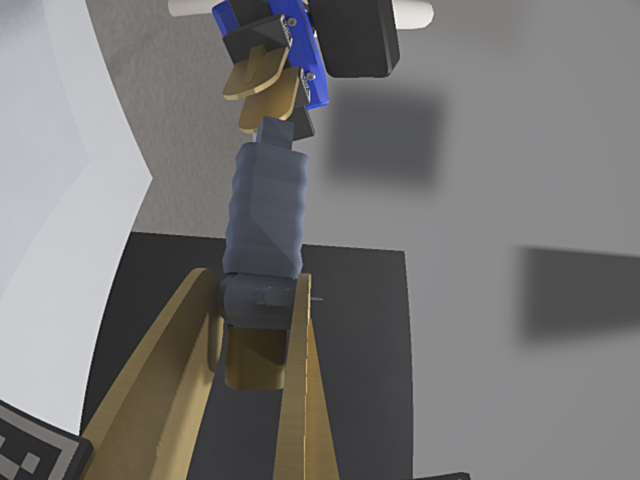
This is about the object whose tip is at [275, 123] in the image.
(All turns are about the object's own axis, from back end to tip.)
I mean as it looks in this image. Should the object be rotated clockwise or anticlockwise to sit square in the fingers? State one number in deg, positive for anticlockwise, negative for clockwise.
26

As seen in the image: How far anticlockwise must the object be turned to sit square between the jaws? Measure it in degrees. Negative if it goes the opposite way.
26
